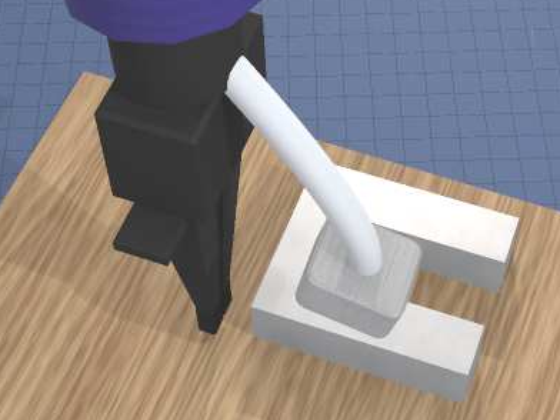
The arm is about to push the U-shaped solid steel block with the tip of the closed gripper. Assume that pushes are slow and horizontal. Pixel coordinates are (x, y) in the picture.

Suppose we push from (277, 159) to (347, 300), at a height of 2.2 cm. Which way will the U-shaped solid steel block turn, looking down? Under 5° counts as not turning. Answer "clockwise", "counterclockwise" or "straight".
counterclockwise

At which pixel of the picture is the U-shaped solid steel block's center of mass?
(376, 273)

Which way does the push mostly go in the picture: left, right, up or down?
down
